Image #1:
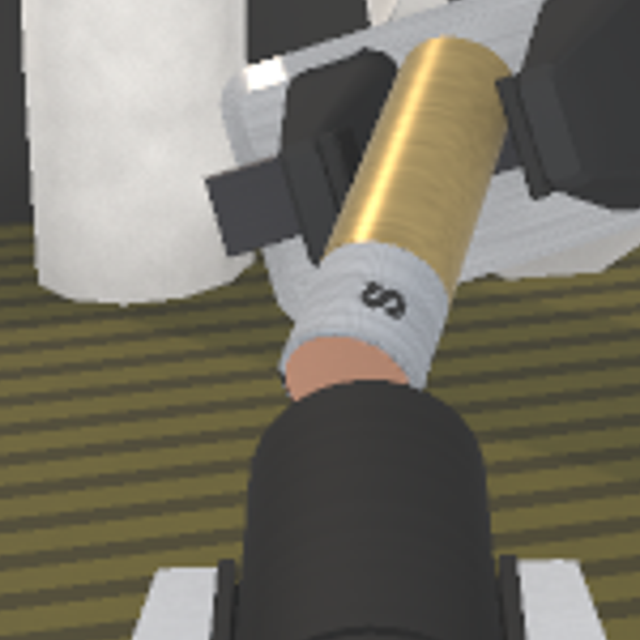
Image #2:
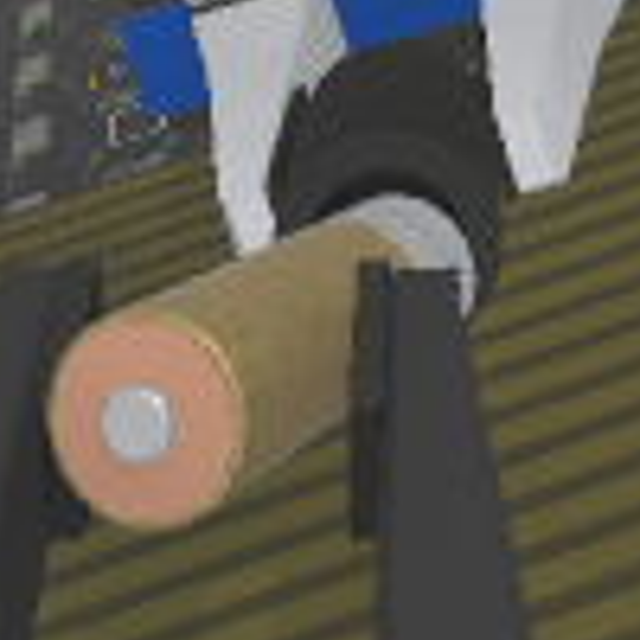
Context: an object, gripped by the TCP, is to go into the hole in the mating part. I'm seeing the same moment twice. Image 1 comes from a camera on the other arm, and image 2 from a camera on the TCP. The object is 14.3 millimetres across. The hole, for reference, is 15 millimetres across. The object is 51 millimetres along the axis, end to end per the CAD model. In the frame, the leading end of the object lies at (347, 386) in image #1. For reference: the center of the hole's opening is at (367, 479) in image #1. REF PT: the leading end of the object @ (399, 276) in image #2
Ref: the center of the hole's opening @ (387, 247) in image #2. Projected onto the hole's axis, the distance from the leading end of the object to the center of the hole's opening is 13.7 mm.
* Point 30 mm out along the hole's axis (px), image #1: (367, 312)
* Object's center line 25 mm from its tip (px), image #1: (408, 221)
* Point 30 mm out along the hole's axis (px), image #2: (377, 367)
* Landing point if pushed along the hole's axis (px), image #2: (402, 227)
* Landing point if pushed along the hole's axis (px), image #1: (346, 467)
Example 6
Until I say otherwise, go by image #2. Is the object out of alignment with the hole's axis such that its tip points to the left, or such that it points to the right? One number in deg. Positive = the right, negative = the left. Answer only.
19
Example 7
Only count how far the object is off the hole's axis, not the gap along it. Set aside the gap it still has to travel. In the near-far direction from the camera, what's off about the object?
It's too near the camera.
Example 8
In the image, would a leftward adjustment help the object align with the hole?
Yes
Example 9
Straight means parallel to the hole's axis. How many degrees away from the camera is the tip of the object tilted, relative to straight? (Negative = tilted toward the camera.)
7°
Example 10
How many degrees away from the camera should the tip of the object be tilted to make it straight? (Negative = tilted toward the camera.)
-7°
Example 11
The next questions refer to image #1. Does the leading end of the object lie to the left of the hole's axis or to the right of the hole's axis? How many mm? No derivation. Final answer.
1.9 mm left
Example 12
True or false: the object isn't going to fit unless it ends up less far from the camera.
False
